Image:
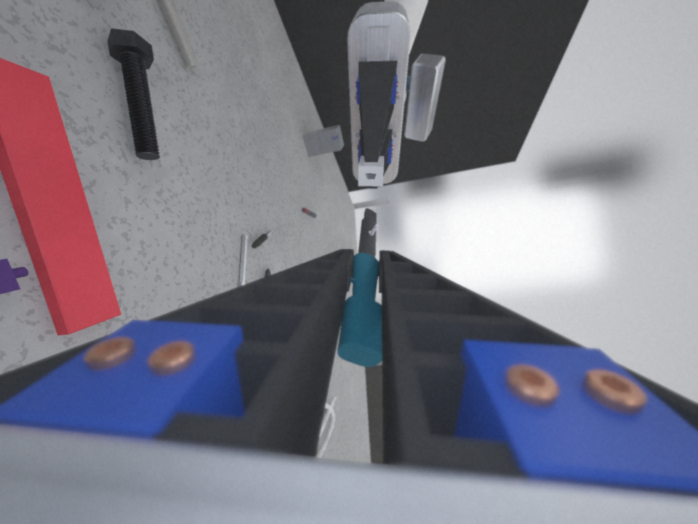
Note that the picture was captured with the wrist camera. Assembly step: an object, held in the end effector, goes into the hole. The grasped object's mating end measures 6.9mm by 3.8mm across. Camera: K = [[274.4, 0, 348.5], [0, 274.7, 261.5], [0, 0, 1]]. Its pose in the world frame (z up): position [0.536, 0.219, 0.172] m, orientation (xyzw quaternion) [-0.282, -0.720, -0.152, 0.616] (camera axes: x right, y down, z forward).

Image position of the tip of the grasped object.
[369, 210]
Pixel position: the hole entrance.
[370, 176]
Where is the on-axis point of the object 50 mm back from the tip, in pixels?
[365, 270]
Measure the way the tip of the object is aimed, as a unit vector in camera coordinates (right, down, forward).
[0.09, -0.62, 0.78]
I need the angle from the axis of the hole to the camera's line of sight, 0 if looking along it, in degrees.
21 deg
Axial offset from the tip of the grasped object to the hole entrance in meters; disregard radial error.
0.0508 m
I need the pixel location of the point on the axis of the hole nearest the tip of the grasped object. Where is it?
[366, 211]
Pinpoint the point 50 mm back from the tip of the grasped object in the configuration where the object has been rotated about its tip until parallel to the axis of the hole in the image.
[363, 270]
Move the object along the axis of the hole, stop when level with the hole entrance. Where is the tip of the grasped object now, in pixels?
[373, 175]
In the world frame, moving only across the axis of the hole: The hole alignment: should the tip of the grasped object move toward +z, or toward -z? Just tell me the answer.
-z
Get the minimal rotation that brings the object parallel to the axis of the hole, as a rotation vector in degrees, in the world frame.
[0, 1, 0]
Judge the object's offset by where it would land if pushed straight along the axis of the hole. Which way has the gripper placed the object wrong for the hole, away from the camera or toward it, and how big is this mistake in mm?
Toward the camera, 1.1 mm.
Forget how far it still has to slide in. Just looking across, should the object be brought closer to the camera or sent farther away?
farther away
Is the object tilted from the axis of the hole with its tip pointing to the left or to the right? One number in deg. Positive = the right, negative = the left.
-1
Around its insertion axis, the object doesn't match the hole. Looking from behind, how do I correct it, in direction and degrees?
Counter-clockwise by 28°
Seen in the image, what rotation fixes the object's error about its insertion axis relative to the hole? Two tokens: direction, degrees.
anticlockwise 28
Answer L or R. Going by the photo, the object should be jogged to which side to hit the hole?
L
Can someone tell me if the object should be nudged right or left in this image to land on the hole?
It should be nudged left.
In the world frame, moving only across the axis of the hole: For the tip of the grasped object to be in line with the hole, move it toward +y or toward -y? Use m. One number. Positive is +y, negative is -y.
+0.0005
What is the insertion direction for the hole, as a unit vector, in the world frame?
[-1.00, -0.03, 0.04]
